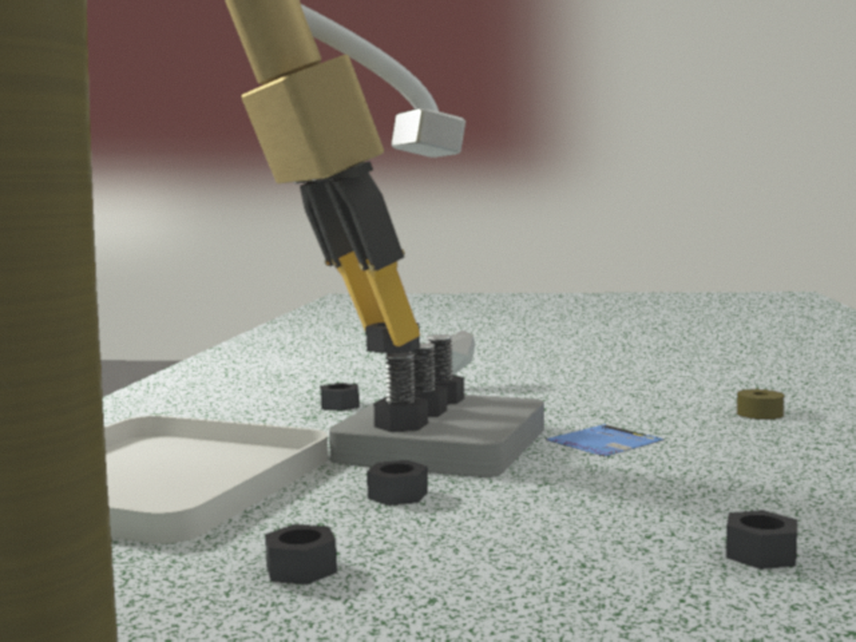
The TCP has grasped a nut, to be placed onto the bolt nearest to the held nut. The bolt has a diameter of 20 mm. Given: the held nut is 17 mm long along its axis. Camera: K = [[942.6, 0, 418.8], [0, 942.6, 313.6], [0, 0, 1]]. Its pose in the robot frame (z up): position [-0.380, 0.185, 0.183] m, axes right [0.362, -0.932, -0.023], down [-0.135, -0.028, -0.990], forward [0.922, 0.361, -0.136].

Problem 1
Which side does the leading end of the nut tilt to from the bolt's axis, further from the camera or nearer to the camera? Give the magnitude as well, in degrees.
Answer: nearer, 1°
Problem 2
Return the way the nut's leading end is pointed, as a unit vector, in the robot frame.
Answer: [-0.01, -0.03, -1.00]
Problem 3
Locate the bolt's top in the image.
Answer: [399, 354]
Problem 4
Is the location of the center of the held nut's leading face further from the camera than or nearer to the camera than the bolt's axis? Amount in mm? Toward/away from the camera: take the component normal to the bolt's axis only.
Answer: Unclear from this view: probably between 6.0 mm nearer and 15.0 mm further. A closer look or another angle would help.
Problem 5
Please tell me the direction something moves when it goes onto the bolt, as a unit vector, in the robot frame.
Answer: [0.00, 0.00, -1.00]
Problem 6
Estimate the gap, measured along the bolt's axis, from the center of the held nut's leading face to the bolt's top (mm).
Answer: 2.8 mm
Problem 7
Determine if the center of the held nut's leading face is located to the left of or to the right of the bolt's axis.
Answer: left
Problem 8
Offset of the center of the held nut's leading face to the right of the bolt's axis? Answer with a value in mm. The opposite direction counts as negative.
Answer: -3.8
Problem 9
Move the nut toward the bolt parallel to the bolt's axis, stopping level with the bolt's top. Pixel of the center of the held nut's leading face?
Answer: [393, 353]
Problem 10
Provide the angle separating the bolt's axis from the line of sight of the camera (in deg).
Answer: 80°
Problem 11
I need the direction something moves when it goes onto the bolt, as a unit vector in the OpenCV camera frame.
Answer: [0.02, 0.99, 0.14]
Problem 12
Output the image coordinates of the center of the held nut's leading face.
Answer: [393, 349]
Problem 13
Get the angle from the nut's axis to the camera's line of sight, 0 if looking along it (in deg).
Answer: 81°
